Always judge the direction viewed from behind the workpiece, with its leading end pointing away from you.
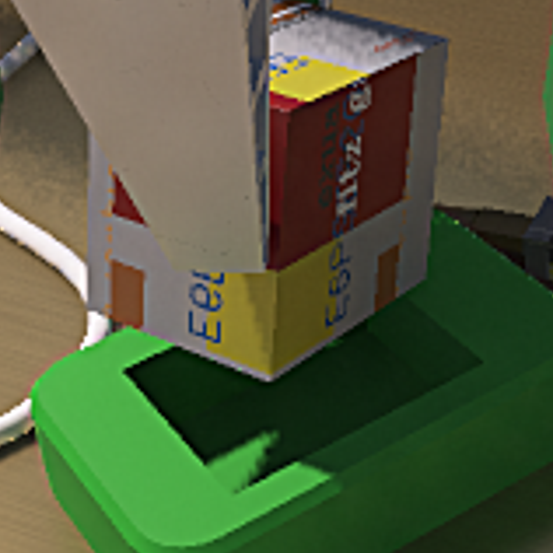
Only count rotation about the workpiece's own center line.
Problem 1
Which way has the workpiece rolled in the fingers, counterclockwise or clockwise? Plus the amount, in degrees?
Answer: clockwise, 25°

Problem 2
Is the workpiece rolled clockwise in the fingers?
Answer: yes
